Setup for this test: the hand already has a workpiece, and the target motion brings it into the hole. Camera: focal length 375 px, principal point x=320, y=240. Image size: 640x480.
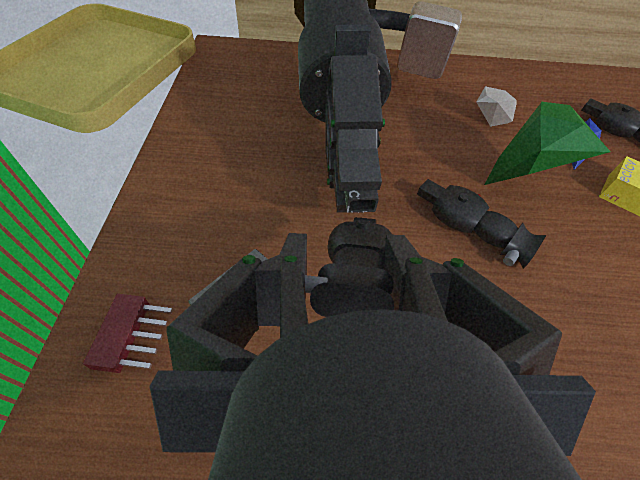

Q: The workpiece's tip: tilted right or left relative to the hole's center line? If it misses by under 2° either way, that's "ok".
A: right

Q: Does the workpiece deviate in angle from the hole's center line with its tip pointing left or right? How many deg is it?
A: right, 6°

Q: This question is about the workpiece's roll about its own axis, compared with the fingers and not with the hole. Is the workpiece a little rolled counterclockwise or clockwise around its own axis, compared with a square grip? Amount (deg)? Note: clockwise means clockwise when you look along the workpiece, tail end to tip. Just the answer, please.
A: clockwise, 2°

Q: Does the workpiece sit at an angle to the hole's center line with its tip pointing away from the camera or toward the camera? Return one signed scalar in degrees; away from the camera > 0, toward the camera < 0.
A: 38

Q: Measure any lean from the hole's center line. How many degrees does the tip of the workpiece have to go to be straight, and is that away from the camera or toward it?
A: 38°, toward the camera

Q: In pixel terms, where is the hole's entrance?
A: x=362, y=205

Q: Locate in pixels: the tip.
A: x=364, y=224

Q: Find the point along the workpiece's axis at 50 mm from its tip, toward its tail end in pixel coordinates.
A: x=358, y=260

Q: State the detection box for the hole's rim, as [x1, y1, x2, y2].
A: [349, 200, 375, 210]

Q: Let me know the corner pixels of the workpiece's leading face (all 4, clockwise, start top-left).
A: x=354, y=217, x=376, y=219, x=374, y=232, x=353, y=229

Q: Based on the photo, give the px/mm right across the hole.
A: 1.7

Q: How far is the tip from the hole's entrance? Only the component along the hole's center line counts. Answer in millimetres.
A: 13.2 mm

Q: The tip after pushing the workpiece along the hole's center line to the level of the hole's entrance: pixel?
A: x=362, y=206
